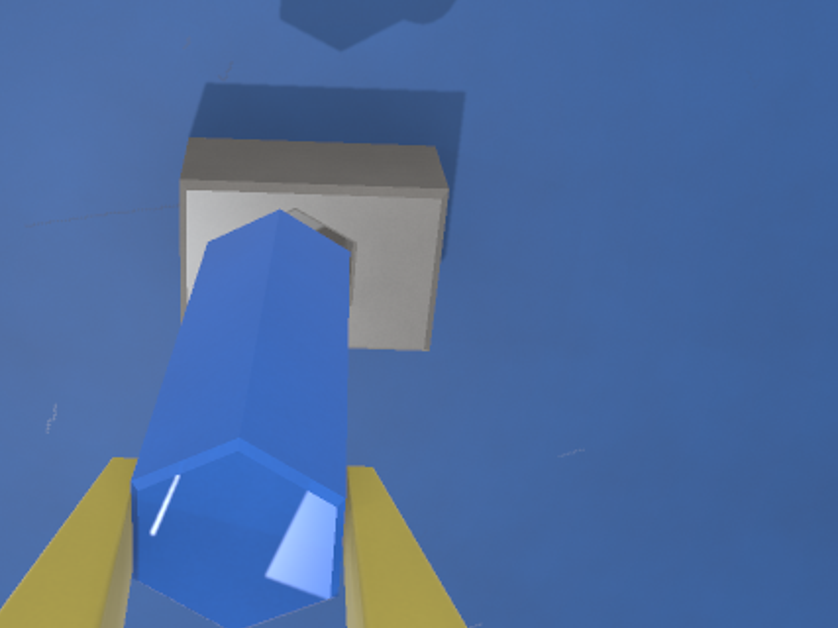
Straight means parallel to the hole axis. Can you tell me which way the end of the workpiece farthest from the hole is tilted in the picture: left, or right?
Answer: Left

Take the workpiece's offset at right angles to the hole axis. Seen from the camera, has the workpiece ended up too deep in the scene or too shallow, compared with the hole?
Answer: Too shallow

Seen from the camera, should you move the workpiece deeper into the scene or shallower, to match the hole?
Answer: Deeper

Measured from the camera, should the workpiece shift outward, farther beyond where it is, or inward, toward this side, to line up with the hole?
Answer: Outward

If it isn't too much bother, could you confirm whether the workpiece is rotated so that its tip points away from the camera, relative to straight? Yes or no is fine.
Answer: Yes

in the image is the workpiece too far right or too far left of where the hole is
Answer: too far left
